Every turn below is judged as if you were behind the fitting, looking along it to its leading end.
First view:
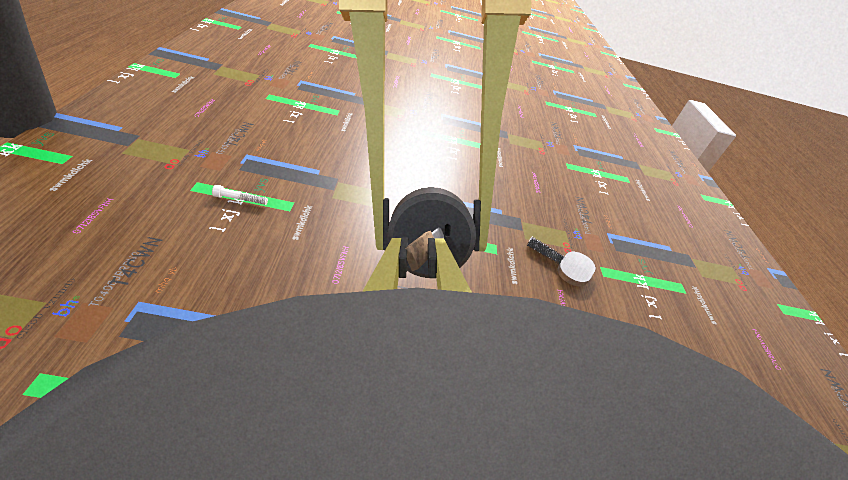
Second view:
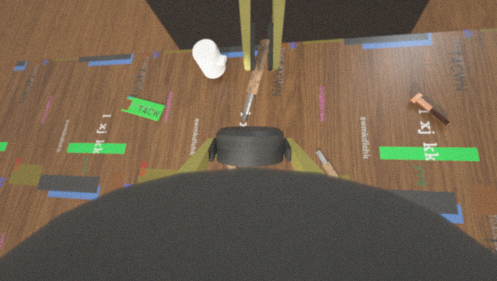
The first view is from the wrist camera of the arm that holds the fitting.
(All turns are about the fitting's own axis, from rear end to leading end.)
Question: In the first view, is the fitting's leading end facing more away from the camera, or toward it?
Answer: away
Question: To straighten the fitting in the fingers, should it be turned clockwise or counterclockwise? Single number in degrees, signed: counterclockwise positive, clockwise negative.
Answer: -26
